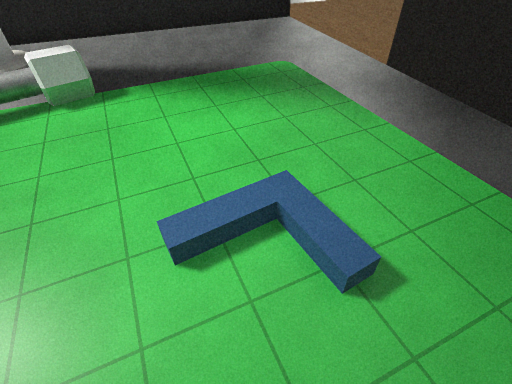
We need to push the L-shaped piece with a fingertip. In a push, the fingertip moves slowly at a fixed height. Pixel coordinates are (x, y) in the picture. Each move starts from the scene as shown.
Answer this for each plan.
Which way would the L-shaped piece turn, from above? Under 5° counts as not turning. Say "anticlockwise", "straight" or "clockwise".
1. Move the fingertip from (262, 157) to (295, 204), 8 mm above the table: clockwise
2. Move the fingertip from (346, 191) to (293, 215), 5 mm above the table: straight
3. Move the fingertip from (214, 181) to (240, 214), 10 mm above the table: anticlockwise
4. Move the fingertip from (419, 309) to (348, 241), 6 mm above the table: anticlockwise
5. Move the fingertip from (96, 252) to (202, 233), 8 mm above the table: straight
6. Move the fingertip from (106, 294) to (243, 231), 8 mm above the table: straight
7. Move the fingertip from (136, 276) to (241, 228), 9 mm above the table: straight
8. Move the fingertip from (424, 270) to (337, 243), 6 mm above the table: clockwise
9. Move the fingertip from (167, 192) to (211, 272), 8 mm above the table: anticlockwise
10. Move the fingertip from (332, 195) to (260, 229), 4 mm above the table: straight
